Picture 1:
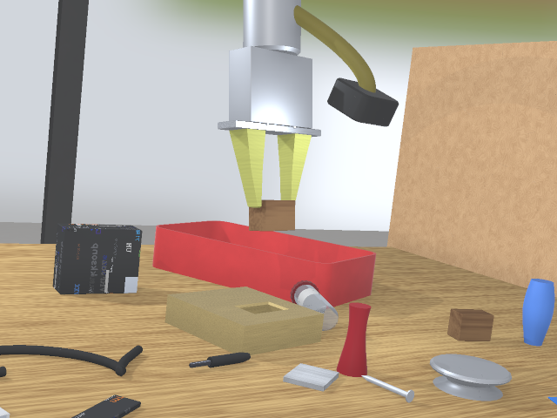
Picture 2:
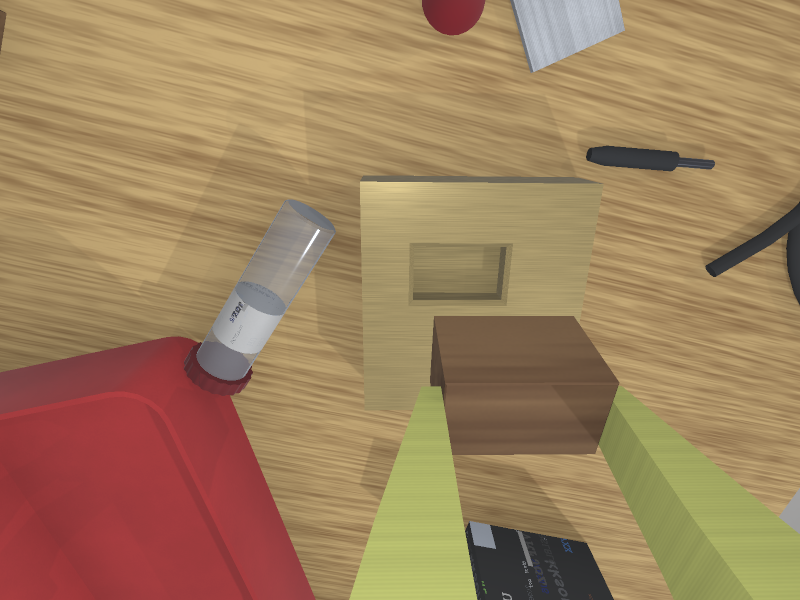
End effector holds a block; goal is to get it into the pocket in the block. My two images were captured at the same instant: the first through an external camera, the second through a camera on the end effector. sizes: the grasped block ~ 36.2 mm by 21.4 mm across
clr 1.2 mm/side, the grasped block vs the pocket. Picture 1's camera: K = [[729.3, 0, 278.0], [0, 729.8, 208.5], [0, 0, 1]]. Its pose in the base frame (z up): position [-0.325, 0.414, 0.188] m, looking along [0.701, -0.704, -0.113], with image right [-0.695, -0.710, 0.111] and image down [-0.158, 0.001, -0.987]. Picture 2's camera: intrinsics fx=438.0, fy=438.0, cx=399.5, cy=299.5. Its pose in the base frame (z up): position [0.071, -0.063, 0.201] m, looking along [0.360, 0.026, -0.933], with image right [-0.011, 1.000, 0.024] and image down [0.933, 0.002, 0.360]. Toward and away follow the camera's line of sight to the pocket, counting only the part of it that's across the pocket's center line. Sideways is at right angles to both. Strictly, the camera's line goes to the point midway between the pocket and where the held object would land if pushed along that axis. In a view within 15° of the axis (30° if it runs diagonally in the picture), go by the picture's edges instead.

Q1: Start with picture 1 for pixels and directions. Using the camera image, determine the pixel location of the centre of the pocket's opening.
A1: (261, 307)
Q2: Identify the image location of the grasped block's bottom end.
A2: (272, 230)
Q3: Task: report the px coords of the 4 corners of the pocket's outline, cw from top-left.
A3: (237, 306), (268, 302), (286, 308), (255, 313)
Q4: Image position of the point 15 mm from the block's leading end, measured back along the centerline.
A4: (272, 213)
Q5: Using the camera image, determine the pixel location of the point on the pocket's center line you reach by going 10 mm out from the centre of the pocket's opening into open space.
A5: (263, 296)
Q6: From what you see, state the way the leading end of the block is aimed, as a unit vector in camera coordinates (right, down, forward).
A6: [0.00, 1.00, 0.00]
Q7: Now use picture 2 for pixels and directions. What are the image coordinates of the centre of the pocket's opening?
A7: (459, 275)
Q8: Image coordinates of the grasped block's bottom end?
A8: (498, 348)
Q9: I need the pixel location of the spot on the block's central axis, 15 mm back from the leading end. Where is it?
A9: (512, 386)
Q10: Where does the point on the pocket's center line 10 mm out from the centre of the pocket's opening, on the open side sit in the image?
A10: (463, 283)
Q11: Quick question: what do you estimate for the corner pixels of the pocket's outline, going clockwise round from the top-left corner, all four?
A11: (414, 247), (507, 248), (502, 301), (413, 301)
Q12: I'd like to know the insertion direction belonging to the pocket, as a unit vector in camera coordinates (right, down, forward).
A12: [-0.02, -0.36, 0.93]
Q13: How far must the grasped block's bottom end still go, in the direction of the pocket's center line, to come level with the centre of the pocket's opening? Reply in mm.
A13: 70.2 mm
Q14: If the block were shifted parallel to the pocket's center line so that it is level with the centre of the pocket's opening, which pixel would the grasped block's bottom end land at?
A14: (459, 271)
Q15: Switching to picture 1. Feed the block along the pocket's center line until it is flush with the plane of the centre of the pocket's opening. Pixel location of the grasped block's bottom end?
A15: (263, 308)
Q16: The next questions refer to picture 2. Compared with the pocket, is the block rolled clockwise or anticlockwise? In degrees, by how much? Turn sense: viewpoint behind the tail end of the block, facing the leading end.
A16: 0 deg
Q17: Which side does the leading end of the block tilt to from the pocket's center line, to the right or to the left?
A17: right
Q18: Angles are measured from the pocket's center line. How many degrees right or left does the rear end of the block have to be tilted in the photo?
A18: 4° right.
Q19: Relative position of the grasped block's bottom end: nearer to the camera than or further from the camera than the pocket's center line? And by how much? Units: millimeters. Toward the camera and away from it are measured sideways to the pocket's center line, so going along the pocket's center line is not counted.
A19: 1.7 mm nearer
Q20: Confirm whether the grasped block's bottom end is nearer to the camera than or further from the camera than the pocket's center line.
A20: nearer
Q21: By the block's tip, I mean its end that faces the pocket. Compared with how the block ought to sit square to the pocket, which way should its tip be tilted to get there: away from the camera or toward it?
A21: Away from the camera
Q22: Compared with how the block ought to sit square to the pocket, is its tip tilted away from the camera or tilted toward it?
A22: Toward it
